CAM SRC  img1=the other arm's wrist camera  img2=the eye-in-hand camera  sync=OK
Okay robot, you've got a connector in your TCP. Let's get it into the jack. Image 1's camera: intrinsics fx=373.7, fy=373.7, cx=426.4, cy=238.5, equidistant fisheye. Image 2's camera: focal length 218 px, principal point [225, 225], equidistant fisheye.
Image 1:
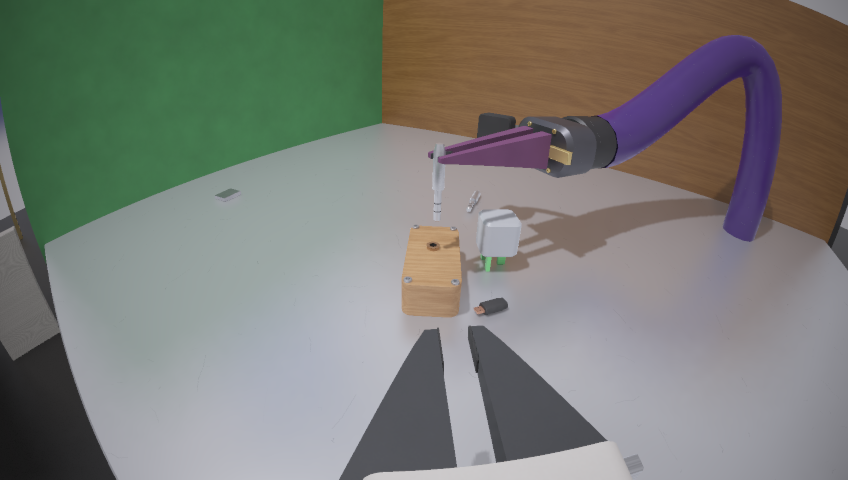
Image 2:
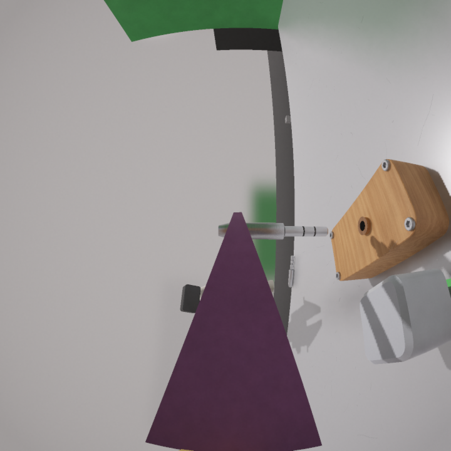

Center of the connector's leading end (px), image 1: [436, 220]
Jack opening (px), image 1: [433, 244]
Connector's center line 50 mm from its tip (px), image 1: [439, 166]
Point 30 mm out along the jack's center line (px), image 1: [434, 215]
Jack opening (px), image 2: [362, 225]
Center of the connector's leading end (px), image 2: [327, 231]
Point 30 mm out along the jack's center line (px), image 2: [323, 225]
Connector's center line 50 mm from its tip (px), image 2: [250, 230]
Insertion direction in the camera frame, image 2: [1.00, 0.00, -0.05]
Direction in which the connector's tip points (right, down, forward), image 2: [1.00, 0.01, -0.05]
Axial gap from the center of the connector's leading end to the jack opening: 26.8 mm
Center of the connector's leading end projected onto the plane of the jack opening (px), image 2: [361, 231]
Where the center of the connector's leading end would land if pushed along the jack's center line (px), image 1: [435, 246]
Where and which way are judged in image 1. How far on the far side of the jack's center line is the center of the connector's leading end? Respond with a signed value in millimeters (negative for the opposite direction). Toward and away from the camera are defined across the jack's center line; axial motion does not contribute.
-3.3
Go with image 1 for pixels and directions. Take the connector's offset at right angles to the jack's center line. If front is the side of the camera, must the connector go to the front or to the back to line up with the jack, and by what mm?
To the back, 3.3 mm.
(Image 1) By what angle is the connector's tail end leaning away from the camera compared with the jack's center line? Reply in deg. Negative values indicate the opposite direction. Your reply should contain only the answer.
0.4
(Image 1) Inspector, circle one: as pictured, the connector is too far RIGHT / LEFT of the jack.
Right
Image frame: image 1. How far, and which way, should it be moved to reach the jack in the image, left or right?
2.4 mm left
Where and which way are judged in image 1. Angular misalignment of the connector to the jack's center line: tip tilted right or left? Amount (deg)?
Right, 0.3°
